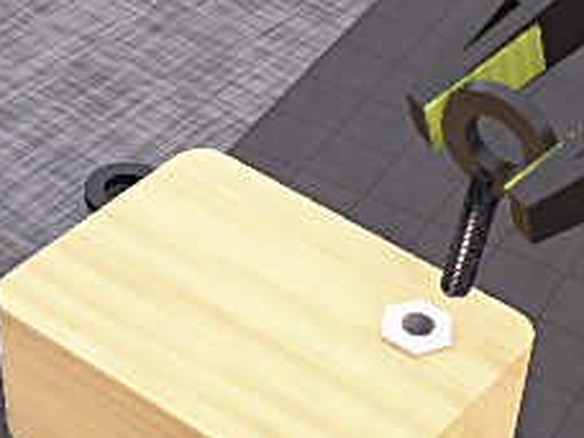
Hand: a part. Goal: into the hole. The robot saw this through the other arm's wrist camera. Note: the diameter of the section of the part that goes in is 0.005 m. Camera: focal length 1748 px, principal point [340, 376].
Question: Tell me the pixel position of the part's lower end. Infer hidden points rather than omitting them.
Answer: [455, 286]
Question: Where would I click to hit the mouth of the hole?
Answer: [417, 324]
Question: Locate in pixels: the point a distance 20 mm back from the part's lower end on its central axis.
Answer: [479, 207]
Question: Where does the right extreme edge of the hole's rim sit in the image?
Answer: [435, 326]
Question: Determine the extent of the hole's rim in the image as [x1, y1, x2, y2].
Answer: [399, 311, 435, 336]
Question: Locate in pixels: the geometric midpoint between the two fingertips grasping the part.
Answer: [468, 167]
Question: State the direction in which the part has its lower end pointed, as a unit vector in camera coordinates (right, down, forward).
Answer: [-0.12, 0.54, 0.83]
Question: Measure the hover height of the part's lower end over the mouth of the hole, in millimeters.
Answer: 5 mm
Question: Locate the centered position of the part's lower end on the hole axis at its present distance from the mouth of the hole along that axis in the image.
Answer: [420, 302]
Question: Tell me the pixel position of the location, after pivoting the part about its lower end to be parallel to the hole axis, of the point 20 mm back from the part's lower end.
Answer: [471, 185]
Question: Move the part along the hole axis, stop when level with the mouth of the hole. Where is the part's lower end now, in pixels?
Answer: [451, 308]
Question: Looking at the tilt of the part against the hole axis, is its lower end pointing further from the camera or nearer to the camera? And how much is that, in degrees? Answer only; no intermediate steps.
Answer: Further, 12°
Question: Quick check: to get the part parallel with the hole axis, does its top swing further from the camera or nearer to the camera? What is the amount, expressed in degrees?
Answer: Further, 12°
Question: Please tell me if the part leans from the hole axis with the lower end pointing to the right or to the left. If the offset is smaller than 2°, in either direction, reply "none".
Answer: Left
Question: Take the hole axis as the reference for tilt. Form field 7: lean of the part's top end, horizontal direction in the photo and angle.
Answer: Right, 5°
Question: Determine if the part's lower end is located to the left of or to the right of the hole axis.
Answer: Right
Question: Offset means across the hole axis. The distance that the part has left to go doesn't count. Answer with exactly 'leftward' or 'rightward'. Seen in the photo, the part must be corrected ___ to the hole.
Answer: leftward
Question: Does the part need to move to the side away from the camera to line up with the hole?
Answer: No
